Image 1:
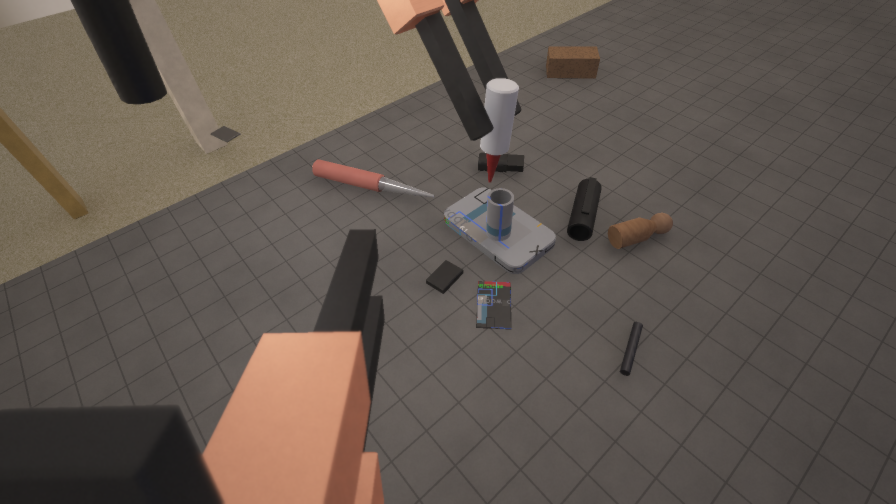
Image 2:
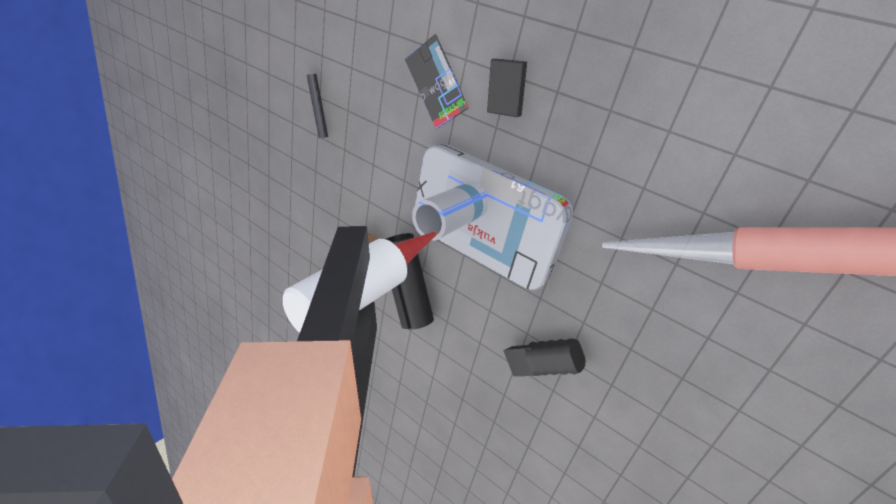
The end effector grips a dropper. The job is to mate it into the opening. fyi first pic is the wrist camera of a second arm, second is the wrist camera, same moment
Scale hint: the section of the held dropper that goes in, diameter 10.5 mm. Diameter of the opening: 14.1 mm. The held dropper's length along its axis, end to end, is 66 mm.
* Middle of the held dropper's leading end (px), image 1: (489, 181)
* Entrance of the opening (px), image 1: (500, 196)
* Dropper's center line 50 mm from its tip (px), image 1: (499, 111)
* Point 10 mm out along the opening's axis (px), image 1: (501, 185)
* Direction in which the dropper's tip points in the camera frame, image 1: [-0.04, 0.70, 0.71]
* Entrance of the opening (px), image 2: (428, 220)
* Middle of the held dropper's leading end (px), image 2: (434, 233)
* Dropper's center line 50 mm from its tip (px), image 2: (339, 291)
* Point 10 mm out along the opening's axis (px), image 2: (413, 227)
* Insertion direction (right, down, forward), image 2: [0.59, -0.33, 0.74]
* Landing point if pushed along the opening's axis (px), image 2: (446, 227)
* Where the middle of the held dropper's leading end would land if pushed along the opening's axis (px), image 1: (489, 191)

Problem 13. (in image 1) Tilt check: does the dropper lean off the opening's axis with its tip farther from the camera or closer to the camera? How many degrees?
Closer, 4 degrees

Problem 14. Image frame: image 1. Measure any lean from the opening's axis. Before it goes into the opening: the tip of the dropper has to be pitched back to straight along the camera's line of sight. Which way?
Away from the lens

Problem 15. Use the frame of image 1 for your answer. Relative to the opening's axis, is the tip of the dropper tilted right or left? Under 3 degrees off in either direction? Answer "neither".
Left

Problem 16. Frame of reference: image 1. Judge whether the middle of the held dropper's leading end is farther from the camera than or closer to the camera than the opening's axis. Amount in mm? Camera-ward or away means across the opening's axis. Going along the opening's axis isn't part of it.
Farther, 5.6 mm

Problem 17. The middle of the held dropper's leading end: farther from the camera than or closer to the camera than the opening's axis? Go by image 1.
Farther

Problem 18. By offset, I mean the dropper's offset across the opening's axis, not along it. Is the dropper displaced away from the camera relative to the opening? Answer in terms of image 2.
No

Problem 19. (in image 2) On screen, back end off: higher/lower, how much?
Lower, 3°

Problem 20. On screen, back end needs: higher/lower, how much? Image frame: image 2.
Higher, 3°
